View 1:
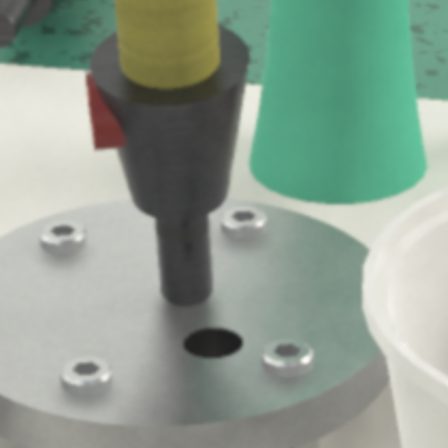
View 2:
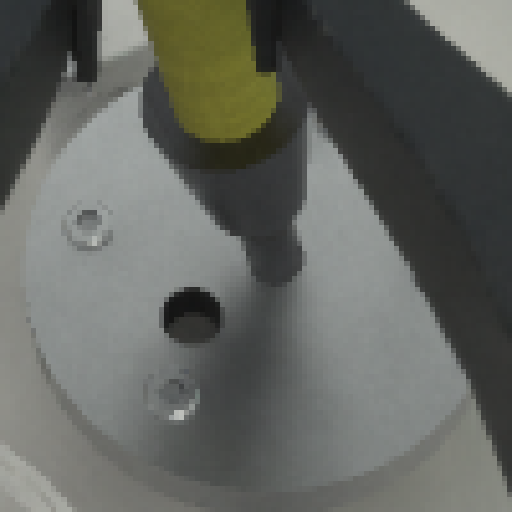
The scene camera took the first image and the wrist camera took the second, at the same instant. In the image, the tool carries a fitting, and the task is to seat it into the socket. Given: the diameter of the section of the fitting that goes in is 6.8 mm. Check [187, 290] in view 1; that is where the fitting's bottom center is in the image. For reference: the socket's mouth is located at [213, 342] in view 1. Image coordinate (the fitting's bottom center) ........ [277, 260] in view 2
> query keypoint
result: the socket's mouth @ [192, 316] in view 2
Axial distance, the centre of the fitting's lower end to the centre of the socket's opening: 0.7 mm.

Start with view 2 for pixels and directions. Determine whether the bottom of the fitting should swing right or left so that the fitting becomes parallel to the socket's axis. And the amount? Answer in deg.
10° left
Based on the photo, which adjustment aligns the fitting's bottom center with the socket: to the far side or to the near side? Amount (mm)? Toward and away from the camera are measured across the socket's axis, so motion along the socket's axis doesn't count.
7 mm to the near side
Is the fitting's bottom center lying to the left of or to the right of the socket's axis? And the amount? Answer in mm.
10 mm right
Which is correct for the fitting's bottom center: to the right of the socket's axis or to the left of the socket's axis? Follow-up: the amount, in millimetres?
10 mm right
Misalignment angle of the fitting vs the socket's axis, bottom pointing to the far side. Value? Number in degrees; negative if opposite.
+1
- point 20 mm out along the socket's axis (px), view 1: [210, 196]
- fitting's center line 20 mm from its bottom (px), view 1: [177, 162]
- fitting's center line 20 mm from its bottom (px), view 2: [248, 169]
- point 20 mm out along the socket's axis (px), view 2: [187, 222]
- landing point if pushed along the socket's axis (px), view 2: [277, 264]
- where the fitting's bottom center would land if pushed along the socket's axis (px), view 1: [187, 294]
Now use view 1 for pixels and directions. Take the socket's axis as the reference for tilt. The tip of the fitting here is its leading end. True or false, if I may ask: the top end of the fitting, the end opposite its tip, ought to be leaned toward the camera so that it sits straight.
False
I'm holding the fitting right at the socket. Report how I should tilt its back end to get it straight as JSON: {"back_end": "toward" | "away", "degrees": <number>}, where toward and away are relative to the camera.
{"back_end": "away", "degrees": 10}
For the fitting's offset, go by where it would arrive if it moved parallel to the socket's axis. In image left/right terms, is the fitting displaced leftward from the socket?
Yes
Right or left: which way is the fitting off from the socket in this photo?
It's off to the left.
